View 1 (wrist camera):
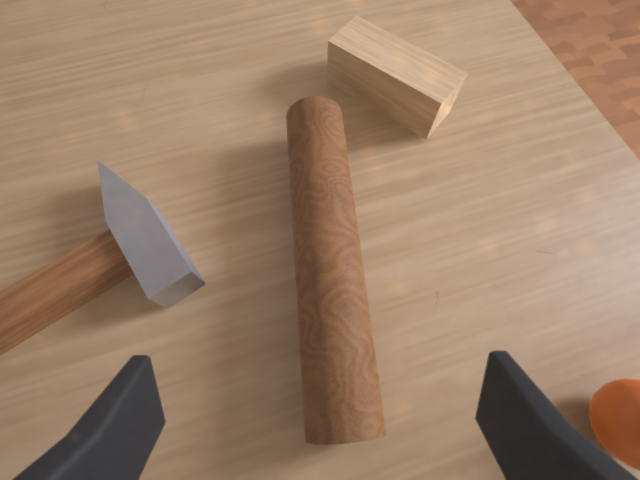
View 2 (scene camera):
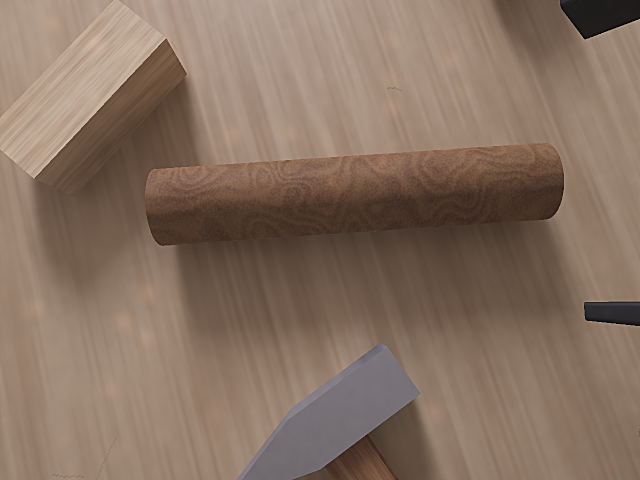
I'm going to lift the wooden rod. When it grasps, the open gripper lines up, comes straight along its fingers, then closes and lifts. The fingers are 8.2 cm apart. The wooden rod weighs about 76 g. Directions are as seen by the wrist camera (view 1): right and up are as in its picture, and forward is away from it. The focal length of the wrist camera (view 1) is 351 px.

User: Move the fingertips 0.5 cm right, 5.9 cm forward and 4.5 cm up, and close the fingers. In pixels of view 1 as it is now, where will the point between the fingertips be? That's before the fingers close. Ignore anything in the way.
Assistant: (332, 223)

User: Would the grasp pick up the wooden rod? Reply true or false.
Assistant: false

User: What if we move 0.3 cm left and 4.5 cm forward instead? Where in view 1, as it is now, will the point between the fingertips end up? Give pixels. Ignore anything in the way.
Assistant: (313, 339)

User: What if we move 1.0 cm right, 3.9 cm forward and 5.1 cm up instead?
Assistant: (347, 204)

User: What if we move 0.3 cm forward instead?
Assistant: (320, 383)
